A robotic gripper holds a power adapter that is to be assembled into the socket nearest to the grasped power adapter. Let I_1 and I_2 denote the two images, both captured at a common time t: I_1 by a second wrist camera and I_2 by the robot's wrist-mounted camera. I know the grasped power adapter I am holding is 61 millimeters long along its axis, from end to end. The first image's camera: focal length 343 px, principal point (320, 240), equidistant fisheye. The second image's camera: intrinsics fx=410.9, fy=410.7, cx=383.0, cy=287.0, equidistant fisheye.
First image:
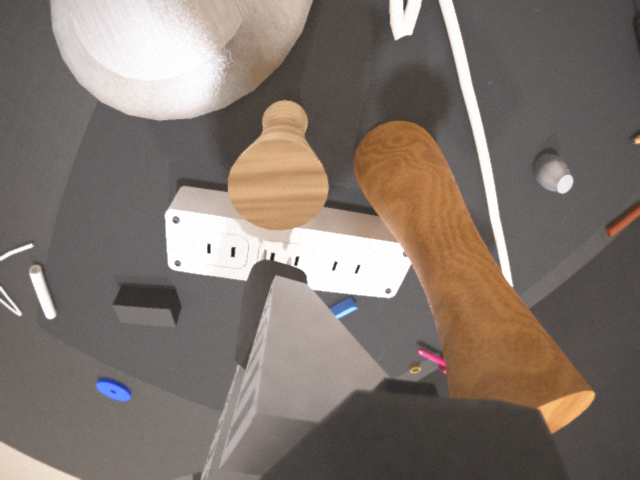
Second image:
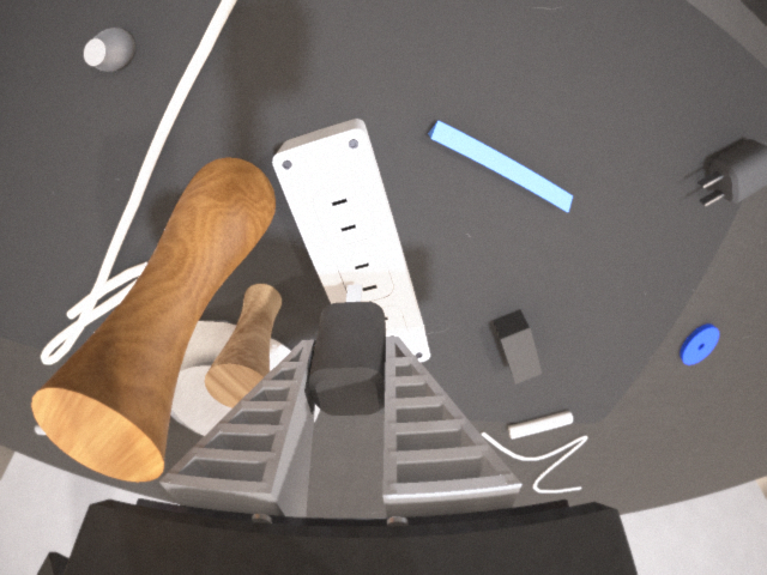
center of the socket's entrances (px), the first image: (284, 259)
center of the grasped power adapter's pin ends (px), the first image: (276, 257)
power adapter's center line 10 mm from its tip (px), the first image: (275, 270)
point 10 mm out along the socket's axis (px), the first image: (284, 272)
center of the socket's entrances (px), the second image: (365, 277)
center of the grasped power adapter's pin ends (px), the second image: (357, 297)
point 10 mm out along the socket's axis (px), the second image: (366, 289)
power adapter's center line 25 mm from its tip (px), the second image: (353, 332)
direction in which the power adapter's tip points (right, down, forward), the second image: [0.00, -0.57, 0.82]
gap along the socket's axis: 6.6 mm
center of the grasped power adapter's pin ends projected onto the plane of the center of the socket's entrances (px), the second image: (357, 288)
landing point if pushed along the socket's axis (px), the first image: (276, 249)
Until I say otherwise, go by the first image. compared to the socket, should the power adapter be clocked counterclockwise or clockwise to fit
counterclockwise
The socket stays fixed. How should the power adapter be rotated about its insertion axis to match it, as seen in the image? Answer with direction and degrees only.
counterclockwise 11 degrees
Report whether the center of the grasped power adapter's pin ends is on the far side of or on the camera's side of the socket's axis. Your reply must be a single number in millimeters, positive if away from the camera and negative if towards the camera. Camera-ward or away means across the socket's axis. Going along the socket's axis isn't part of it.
-6.4
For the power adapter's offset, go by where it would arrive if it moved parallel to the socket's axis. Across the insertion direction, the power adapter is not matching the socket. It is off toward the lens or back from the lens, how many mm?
Toward the lens, 6.4 mm.
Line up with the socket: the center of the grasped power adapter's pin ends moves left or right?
right
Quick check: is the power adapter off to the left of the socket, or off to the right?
It's off to the left.
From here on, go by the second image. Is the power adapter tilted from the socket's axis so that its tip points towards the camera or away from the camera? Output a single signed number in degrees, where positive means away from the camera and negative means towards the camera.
-1
